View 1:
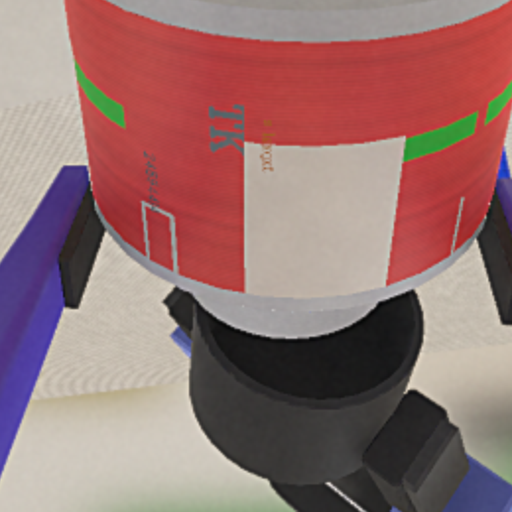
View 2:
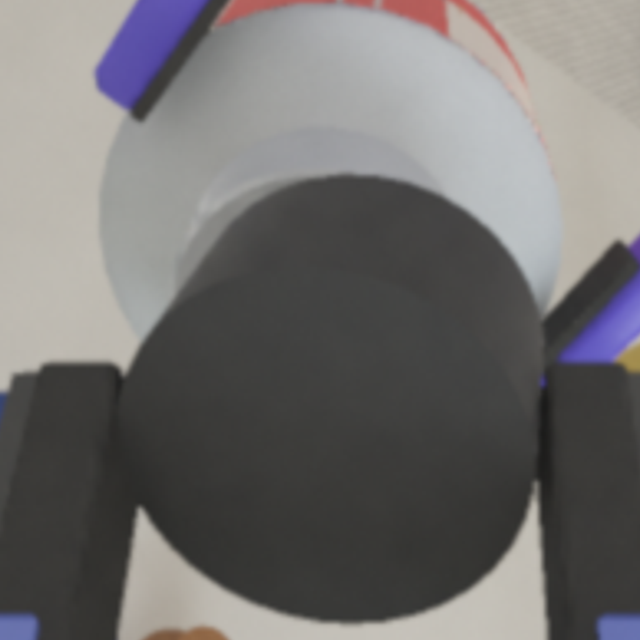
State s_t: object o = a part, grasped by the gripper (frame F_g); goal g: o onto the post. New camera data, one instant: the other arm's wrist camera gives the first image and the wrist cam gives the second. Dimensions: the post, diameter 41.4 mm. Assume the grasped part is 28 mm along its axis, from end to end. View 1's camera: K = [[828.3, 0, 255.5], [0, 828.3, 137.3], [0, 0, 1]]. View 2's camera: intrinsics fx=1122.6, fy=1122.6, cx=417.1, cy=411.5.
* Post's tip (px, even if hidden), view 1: [286, 260]
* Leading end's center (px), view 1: [310, 305]
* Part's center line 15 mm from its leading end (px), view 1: [300, 349]
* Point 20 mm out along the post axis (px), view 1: [283, 328]
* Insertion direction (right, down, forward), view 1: [0.00, -0.81, -0.58]
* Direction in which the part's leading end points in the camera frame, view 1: [0.10, -0.76, -0.65]
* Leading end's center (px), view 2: [365, 344]
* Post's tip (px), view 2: [319, 316]
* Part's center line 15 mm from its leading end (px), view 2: [344, 402]
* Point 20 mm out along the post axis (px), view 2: [307, 389]
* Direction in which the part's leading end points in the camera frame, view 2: [0.12, -0.51, 0.85]
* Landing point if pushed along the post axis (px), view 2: [367, 316]
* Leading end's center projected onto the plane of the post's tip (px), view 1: [312, 276]
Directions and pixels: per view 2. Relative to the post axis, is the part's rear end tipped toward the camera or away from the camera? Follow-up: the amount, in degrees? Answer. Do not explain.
1 degree away
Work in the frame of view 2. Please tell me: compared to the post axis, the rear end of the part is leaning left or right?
Left
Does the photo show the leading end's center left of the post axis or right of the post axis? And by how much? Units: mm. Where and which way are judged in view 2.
6.5 mm right
